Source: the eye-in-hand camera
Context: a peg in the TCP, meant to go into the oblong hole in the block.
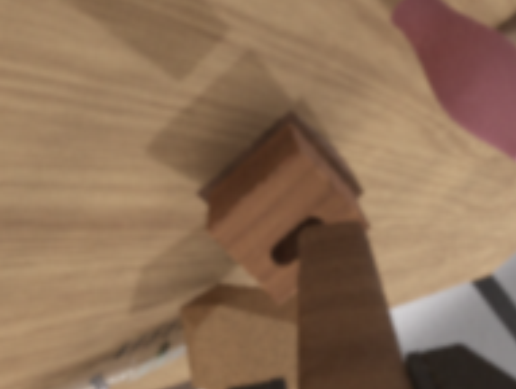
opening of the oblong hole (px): [298, 241]
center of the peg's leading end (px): [332, 236]
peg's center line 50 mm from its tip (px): [344, 321]
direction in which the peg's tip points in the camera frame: [0.08, -0.38, 0.92]
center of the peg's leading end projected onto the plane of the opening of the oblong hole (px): [327, 223]

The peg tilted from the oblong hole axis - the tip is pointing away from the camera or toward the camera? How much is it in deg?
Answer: away, 4°

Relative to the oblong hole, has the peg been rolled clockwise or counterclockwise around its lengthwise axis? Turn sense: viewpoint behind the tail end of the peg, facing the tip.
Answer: clockwise

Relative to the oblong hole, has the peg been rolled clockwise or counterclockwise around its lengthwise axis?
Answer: clockwise

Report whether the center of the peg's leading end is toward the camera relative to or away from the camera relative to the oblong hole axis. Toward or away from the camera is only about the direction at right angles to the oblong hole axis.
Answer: toward

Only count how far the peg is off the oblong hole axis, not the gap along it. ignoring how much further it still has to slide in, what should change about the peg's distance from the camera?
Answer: make it farther

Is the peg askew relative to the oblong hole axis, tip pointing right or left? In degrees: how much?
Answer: right, 4°

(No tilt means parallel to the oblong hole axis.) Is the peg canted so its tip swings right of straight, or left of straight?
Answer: Right
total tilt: 6°
